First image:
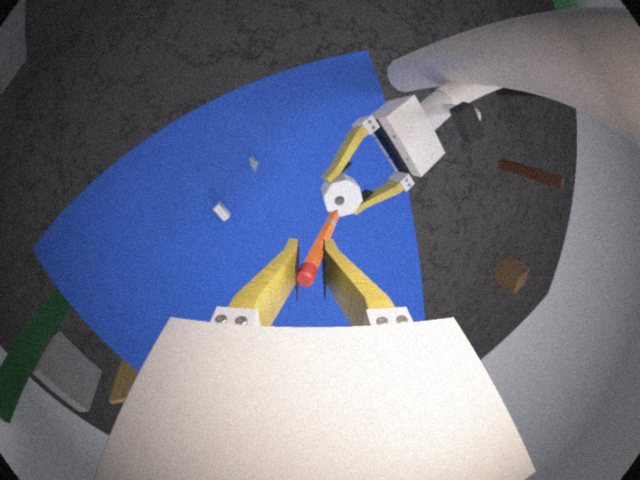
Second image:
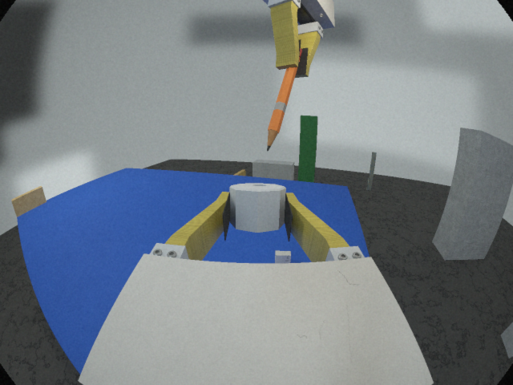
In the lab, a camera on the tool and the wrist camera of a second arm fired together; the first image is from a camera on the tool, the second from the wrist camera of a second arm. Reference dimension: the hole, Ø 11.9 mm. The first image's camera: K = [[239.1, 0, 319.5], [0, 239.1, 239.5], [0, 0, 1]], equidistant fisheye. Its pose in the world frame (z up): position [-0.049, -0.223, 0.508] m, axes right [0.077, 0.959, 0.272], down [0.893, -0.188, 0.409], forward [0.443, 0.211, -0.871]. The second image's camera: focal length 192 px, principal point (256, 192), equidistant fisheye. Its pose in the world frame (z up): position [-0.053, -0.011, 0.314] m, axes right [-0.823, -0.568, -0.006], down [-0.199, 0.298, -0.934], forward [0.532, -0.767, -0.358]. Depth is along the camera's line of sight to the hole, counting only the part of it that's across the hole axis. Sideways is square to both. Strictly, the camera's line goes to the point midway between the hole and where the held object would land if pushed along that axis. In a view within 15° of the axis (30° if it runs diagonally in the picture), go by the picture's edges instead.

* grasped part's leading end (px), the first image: (336, 210)
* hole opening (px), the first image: (339, 200)
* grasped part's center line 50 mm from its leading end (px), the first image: (327, 228)
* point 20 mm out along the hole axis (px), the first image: (342, 207)
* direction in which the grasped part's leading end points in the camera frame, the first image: [0.21, -0.43, 0.88]
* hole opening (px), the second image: (259, 185)
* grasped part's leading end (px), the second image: (267, 151)
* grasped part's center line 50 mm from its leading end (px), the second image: (281, 102)
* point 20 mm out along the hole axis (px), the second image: (260, 161)
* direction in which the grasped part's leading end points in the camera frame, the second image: [-0.28, 0.96, -0.03]
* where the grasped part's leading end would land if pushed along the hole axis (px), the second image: (266, 184)
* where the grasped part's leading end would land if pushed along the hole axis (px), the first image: (332, 199)
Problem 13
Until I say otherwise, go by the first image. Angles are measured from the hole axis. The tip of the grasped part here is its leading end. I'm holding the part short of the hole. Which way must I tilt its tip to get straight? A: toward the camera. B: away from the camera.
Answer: A
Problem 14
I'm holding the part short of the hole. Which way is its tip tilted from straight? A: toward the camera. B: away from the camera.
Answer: B
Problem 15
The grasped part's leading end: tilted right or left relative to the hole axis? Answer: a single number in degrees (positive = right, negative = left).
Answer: 14
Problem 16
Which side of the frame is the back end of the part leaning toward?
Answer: Left
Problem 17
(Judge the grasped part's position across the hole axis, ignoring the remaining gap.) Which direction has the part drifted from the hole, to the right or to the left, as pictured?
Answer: It has drifted to the left.
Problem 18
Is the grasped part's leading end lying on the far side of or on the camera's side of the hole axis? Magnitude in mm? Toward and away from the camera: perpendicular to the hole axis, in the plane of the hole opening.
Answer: camera's side, 4.7 mm
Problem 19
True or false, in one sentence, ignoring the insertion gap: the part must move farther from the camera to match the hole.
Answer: True, it must move farther from the camera.
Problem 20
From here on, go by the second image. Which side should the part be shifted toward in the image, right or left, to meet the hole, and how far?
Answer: Left, 6.1 mm
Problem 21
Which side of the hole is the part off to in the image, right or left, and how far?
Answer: Right, 6.1 mm
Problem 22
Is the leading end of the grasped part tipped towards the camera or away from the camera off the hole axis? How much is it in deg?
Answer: towards, 11 deg
